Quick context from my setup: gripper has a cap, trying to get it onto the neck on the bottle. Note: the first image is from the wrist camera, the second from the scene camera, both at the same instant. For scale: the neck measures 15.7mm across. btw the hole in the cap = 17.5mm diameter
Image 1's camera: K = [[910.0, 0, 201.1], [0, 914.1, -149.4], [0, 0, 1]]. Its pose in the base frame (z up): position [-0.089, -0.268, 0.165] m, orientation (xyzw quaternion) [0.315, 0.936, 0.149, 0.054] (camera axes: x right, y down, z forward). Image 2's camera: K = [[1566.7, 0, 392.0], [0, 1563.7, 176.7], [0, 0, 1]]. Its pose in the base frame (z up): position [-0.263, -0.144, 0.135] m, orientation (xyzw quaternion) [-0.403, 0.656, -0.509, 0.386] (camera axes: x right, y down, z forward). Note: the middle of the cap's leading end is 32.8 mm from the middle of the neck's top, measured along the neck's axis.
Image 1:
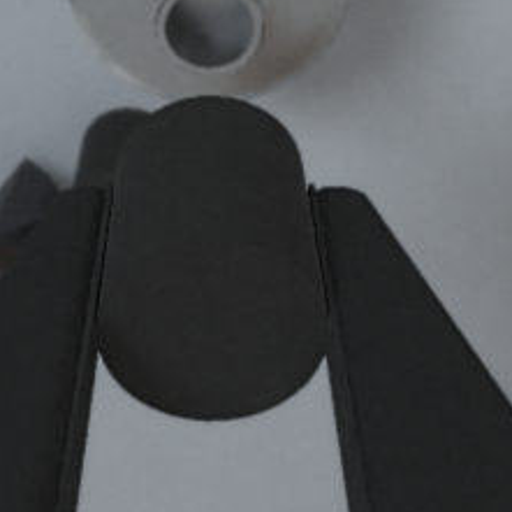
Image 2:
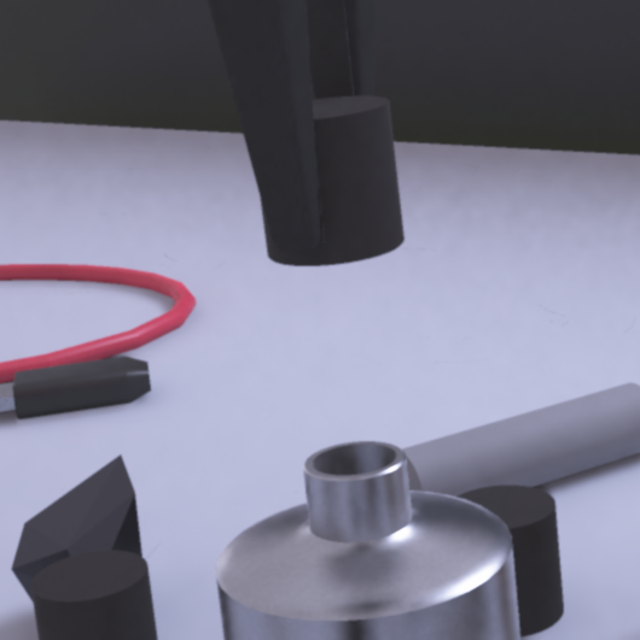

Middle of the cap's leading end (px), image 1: (210, 174)
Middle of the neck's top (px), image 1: (209, 28)
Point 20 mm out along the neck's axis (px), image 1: (209, 110)
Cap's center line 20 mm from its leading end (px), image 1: (212, 325)
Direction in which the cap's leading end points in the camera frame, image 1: [0.00, -0.32, 0.95]
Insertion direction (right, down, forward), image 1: [0.01, -0.31, 0.95]
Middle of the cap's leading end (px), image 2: (336, 248)
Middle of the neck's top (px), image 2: (354, 459)
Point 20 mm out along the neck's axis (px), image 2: (340, 332)
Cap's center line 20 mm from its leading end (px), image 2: (320, 114)
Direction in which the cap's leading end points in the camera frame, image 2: [0.11, 0.98, 0.19]
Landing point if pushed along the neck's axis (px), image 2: (358, 459)
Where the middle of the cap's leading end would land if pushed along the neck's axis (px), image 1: (209, 24)
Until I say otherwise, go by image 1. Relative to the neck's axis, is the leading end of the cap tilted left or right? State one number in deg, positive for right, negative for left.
-0.5
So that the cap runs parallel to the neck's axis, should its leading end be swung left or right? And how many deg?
Right, 0.5°
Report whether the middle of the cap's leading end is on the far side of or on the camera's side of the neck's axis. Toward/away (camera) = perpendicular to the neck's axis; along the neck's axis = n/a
Camera's side
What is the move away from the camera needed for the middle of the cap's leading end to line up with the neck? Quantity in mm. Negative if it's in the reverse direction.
0.7
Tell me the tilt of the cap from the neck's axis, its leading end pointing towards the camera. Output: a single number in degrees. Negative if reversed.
0.7
